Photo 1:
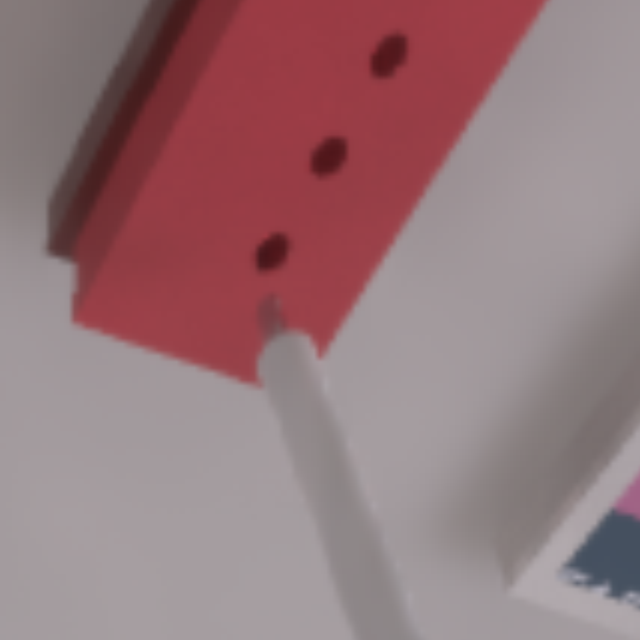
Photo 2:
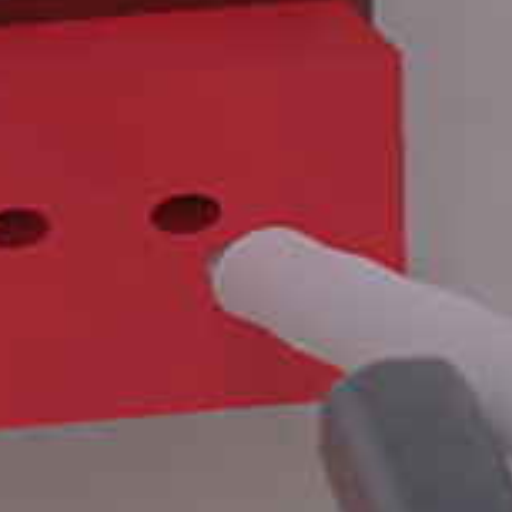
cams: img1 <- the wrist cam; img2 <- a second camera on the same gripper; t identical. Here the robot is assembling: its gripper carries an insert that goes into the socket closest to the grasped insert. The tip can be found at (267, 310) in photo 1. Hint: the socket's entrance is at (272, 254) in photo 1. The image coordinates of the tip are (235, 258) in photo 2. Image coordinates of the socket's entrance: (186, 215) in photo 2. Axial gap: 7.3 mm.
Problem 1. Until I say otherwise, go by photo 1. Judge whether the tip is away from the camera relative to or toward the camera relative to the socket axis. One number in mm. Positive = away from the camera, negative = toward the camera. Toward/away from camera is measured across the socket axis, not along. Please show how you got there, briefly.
Photo 1: tip at (267, 310), socket at (272, 254)
Photo 2: tip at (235, 258), socket at (186, 215)
Let g be the gap along the axis, d the offset away from photo 1's camera, and s the offset to the right in photo 1
s ≈ -1.0 mm
In photo 1 it looks 4.9 mm out along the axis: 0.55 g + 0.83 d = 4.9
In photo 2 it looks 1.1 mm across the axis (right is positive): 1.0 d - 0.06 s = 1.1
Solving: g = 7.3 mm, d = 1.0 mm
Answer: +1.0
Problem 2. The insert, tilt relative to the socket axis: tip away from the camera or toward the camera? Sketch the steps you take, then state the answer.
Tip at (267, 310)
30 mm back along its center line: (361, 565)
If it were straight, that would be at (294, 533)
The difference has a component of 47.2 px away from the camera
At about 9.42 px/mm, that's 47.2 / 9.42 = 5.0 mm
Its back end leans asin(5.0 / 30) = 10° that way, so its tip points toward the camera
Answer: toward
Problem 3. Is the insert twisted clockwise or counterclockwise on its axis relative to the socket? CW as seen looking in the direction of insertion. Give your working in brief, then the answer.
Across its tip, its midline runs from (255, 310) to (278, 309)
Matched to the socket, that would run from (256, 308) to (277, 312)
So it's rolled about 17° counterclockwise
Answer: counterclockwise
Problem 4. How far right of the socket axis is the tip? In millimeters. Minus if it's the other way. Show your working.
Tip at (267, 310), socket at (272, 254)
Gap along the axis ≈ 7.3 mm
Pushed straight in, it lands at (261, 265)
Its miss has a component of 11.4 px left
Scale that way ≈ 10.85 px/mm
Offset = 11.4 / 10.85 = 1.1 mm
Answer: -1.1
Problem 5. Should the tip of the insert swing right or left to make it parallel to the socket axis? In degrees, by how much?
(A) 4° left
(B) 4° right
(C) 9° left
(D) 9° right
D
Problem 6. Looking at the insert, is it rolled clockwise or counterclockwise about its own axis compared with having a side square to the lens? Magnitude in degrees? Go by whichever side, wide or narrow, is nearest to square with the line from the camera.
Unclear from this view: probably between 53° clockwise and 14° clockwise. I'd look again from closer, or from another side.
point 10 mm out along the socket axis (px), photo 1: (279, 316)
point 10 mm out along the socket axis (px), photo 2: (222, 271)
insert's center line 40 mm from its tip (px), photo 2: (477, 371)
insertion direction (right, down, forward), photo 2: [-0.04, -0.22, 0.97]
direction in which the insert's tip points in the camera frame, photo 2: [-0.08, 0.01, 1.00]
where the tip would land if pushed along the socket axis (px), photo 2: (208, 218)
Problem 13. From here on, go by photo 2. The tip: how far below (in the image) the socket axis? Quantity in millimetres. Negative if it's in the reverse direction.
+0.2
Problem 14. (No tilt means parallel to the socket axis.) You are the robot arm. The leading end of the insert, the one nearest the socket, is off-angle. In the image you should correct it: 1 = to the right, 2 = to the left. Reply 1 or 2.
1
